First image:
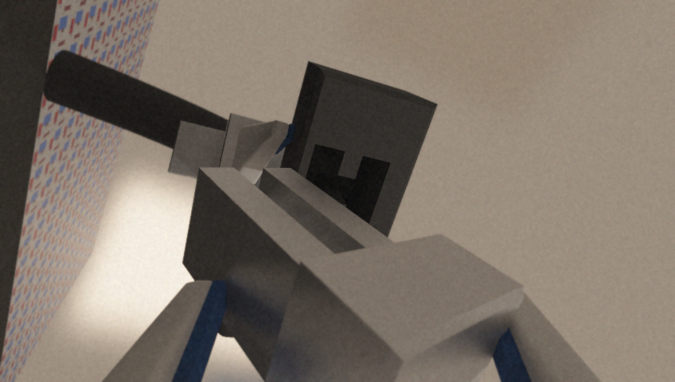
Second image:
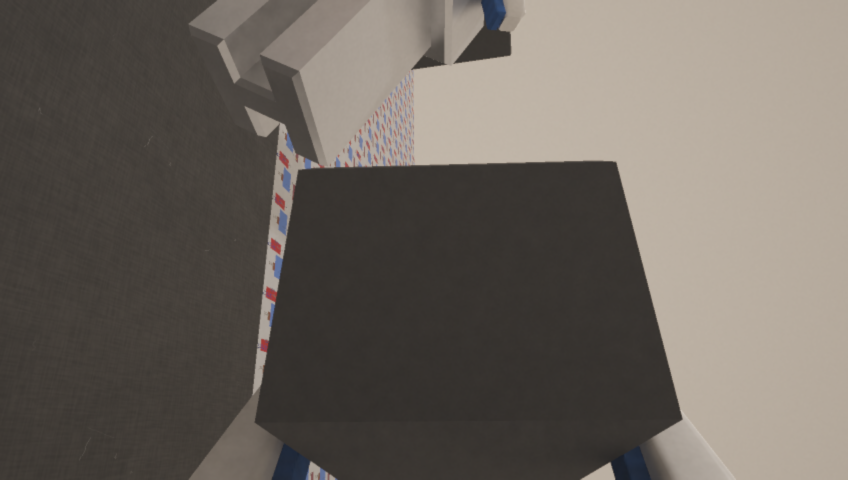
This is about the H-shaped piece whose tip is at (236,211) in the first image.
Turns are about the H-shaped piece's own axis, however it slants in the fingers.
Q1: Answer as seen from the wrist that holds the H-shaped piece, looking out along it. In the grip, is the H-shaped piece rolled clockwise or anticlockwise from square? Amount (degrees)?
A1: 22 degrees clockwise

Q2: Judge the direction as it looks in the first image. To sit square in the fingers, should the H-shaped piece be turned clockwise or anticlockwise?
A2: Anticlockwise

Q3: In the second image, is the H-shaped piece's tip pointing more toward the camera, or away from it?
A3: Toward
